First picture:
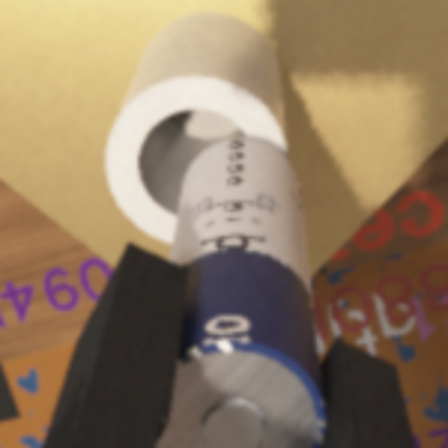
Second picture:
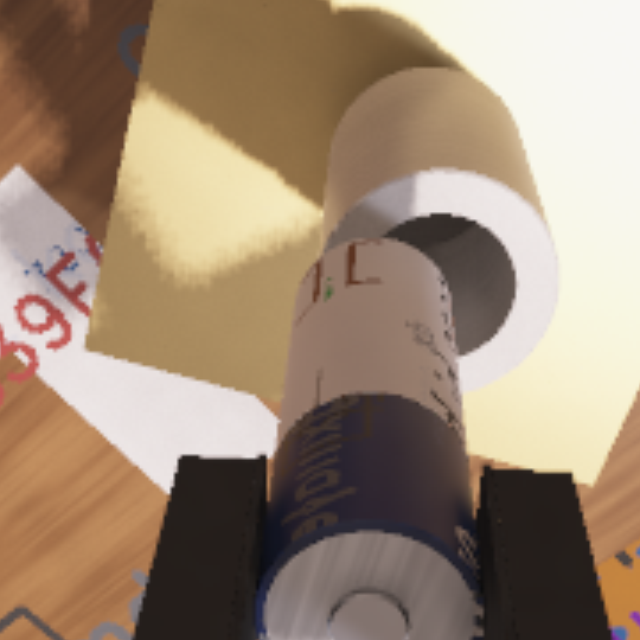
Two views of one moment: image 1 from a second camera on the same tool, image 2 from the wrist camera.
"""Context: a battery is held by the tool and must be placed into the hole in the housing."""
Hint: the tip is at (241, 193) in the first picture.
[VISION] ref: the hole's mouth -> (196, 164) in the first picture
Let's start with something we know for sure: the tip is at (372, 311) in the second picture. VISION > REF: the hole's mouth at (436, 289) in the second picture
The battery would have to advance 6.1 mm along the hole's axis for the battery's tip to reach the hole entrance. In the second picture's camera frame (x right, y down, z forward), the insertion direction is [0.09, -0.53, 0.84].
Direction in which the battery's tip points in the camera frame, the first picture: [-0.01, -0.26, 0.96]
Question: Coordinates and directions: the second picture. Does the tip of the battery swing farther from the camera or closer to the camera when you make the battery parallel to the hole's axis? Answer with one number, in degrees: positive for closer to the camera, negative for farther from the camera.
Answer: 0
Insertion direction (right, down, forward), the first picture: [-0.01, -0.26, 0.96]
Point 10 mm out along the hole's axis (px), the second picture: (439, 318)
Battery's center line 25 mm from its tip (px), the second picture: (371, 395)
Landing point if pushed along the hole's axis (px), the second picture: (372, 293)
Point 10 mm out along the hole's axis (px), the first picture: (193, 185)
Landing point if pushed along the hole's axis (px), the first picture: (241, 181)
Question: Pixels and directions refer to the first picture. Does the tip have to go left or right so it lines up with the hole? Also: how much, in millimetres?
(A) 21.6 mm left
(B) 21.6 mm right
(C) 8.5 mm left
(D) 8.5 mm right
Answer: C
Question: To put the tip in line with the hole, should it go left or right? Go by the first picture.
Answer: Left
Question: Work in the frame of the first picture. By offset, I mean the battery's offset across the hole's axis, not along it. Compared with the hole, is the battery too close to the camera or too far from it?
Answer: Too far
